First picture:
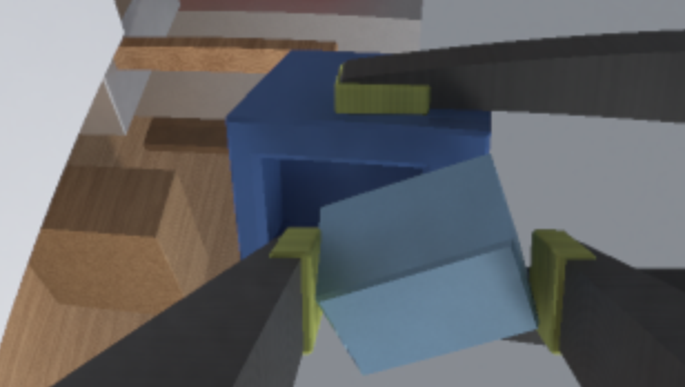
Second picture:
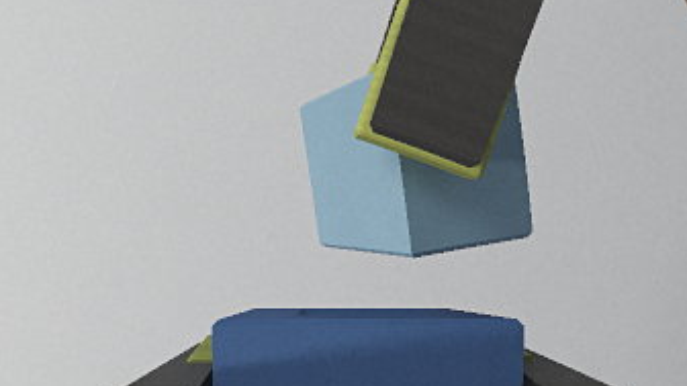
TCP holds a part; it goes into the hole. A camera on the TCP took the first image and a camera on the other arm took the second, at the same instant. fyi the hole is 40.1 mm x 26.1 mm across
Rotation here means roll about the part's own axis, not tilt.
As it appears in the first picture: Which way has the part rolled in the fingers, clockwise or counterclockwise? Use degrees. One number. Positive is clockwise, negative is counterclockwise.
-21
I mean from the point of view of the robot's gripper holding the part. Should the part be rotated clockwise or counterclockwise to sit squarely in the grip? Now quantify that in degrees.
Clockwise, 21°
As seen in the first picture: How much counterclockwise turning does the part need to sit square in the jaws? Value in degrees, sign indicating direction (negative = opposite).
-21
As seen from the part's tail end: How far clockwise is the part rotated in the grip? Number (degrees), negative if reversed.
-21
